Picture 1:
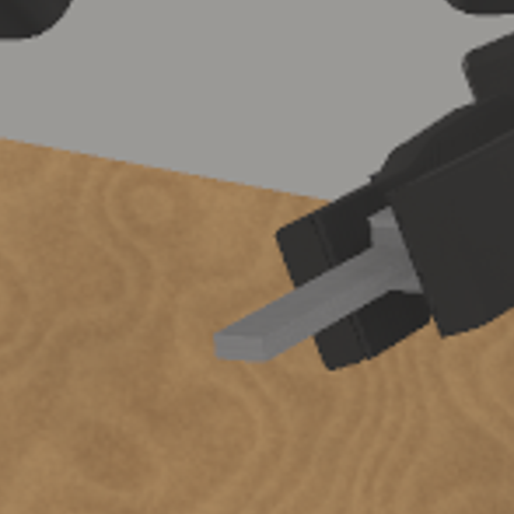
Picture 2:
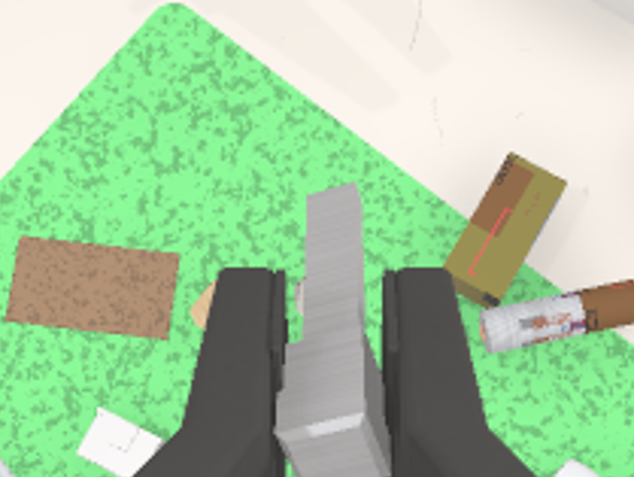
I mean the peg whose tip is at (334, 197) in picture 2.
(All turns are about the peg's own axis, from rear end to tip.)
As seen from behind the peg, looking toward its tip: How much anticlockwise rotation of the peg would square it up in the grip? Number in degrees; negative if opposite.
-18

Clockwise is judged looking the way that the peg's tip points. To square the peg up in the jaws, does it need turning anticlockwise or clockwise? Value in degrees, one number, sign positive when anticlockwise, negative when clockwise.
-18

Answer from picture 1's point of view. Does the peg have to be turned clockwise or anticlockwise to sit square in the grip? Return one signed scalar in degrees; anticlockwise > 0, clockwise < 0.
+18

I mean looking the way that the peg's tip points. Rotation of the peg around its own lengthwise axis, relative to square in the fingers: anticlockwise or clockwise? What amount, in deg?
18° anticlockwise
